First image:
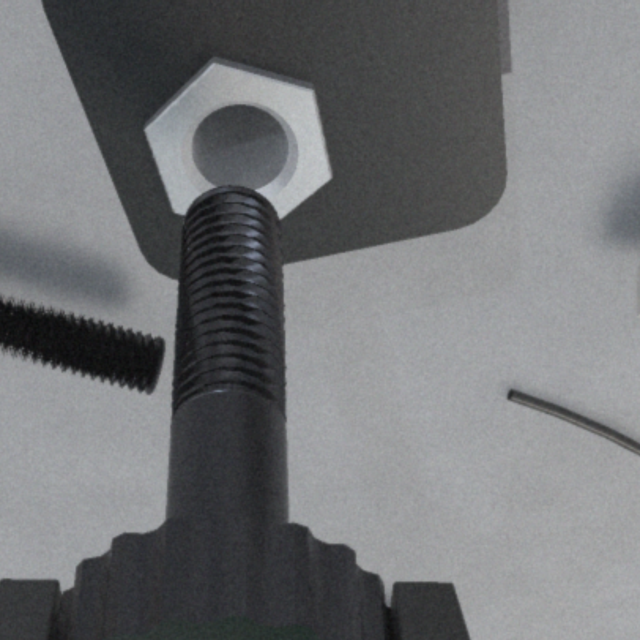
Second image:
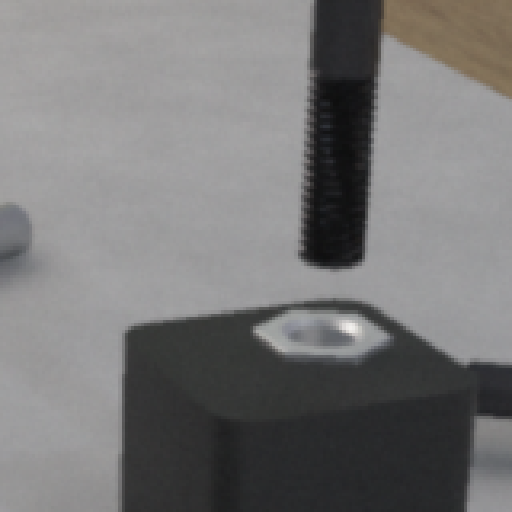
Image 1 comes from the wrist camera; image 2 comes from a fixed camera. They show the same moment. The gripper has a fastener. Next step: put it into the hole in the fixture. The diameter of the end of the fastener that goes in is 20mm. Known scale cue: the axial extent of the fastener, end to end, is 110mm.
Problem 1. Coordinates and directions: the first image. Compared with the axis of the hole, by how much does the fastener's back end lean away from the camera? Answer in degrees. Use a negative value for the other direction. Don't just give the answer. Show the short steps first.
If it were straight, the fastener would be seen about 37° from end-on
It's seen about 35° from end-on
Its back end leans 37 - 35 = 2° nearer to the camera, so its tip points further from the camera
=> -2
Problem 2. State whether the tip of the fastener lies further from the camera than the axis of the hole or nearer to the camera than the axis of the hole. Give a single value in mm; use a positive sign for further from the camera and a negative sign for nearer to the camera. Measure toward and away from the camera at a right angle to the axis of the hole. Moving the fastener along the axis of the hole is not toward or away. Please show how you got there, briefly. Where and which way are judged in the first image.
The first image: tip at (231, 227), hole at (239, 155)
The second image: tip at (331, 258), hole at (322, 332)
Let g be the gap along the axis, d the offset away from the first image's camera, and s the offset to the right in the first image
s ≈ -1.4 mm
In the first image it looks 13.0 mm out along the axis: 0.56 g + 0.83 d = 13.0
In the second image it looks 21.3 mm out along the axis: 0.94 g + 0.34 d - 0.09 s = 21.3
Solving: g = 22.3 mm, d = 0.6 mm
=> 0.6
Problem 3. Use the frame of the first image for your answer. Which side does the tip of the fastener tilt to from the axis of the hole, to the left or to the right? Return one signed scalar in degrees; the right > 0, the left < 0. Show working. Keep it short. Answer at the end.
Tip at (231, 227)
50 mm back along its center line: (229, 407)
If it were straight, that would be at (228, 415)
The difference has a component of 0.2 px to the right
At about 5.87 px/mm, that's 0.2 / 5.87 = 0.0 mm
Its back end leans asin(0.0 / 50) = 0° that way
=> 0
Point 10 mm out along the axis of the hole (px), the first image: (239, 185)
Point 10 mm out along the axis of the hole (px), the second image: (324, 299)
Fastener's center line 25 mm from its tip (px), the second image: (336, 175)
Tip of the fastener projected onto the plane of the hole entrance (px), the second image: (326, 331)
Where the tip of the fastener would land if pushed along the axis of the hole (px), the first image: (232, 158)
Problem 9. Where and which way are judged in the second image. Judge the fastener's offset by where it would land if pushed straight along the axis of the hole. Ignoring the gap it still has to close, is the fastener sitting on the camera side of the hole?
No
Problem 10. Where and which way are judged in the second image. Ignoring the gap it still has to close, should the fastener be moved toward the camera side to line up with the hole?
Yes
